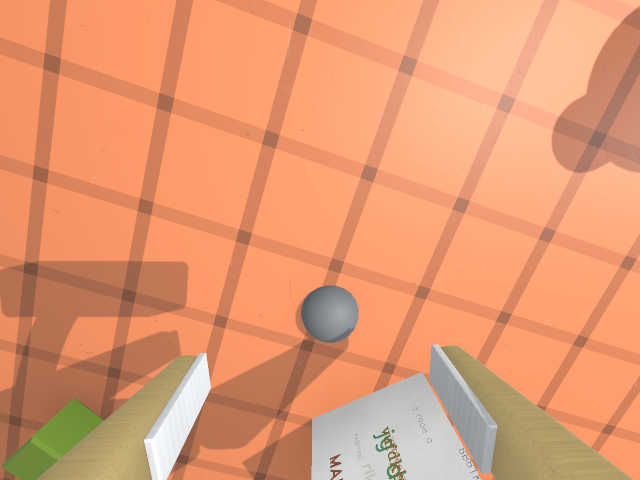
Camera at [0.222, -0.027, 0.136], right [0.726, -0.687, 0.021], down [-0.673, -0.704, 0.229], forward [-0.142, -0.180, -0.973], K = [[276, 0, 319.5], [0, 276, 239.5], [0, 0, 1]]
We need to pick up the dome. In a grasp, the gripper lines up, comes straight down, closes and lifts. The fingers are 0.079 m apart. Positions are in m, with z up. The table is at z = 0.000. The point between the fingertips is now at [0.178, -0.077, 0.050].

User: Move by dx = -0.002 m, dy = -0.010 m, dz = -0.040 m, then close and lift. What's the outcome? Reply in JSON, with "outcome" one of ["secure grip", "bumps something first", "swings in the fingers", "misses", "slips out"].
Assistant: {"outcome": "slips out"}

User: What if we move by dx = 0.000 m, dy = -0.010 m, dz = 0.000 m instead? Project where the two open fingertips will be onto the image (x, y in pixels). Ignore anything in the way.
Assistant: [229, 386] and [445, 378]

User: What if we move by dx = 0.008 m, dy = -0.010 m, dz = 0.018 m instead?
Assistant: [230, 415] and [494, 404]

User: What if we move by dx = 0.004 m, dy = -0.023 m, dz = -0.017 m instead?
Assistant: [271, 368] and [453, 362]

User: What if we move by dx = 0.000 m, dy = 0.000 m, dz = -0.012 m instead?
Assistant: [220, 348] and [417, 341]

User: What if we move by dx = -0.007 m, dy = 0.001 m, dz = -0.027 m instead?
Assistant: [219, 338] and [392, 331]

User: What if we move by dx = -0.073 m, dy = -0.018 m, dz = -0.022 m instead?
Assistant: [153, 452] and [316, 445]

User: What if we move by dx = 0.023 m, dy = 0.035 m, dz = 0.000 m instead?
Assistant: [175, 260] and [419, 252]
